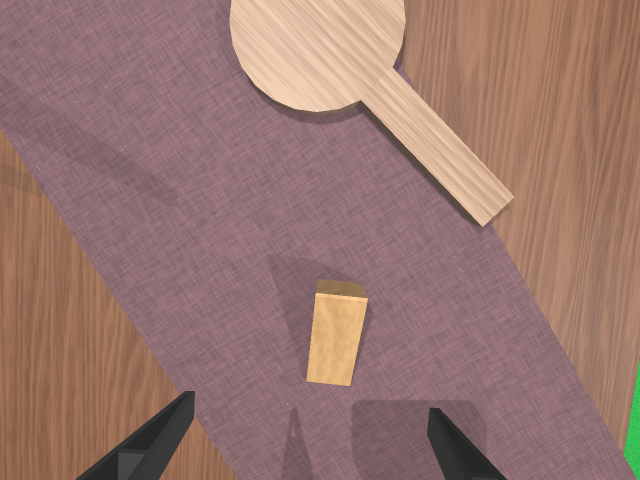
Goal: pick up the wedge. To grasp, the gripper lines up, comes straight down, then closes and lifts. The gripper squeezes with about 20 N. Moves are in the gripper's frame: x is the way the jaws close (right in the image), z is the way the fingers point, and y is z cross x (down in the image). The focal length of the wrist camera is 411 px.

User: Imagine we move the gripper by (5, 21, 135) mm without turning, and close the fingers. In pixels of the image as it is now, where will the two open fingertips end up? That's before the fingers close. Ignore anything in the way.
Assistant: (268, 329) and (380, 336)

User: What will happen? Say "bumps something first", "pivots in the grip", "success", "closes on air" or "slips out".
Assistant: success
